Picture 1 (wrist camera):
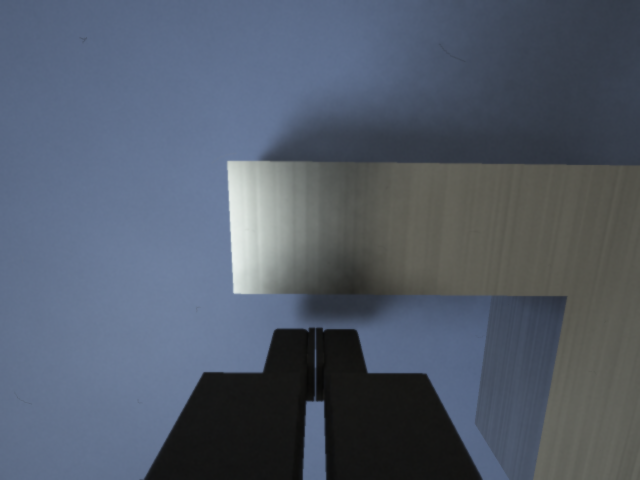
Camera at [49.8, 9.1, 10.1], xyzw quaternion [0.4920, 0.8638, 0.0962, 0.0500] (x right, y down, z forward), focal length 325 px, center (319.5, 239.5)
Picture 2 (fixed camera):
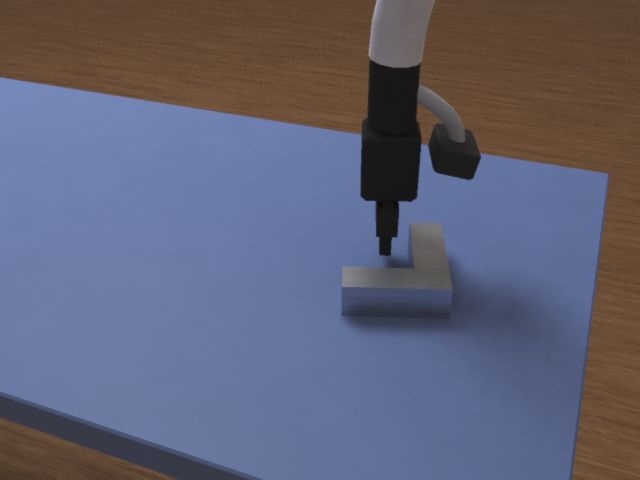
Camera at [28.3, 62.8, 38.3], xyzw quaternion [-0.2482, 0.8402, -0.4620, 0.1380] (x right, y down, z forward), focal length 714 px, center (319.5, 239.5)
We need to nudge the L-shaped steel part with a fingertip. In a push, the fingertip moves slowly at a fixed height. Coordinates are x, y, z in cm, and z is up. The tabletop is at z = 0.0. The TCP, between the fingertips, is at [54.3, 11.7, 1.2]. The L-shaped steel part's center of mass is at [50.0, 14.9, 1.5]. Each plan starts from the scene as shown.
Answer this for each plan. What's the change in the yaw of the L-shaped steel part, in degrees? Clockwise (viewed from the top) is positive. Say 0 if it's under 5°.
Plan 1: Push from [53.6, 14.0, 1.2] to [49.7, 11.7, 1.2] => 16
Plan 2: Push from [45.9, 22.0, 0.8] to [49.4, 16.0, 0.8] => 0
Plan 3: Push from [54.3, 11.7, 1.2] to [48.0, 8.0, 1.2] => 40
